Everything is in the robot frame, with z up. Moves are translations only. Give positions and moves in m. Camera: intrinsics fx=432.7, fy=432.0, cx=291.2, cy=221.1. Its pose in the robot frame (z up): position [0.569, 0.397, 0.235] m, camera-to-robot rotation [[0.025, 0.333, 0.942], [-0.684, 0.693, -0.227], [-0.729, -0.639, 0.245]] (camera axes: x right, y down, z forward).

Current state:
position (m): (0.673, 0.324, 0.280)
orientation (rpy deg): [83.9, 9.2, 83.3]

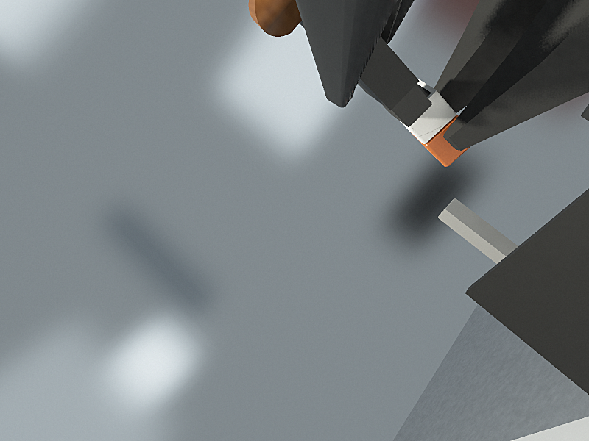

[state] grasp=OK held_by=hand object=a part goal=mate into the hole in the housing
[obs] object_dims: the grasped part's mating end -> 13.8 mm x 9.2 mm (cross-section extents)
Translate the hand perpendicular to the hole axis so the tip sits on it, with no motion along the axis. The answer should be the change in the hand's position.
(0.008, -0.009, 0.008)
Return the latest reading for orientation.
[83.9, 9.2, 83.3]
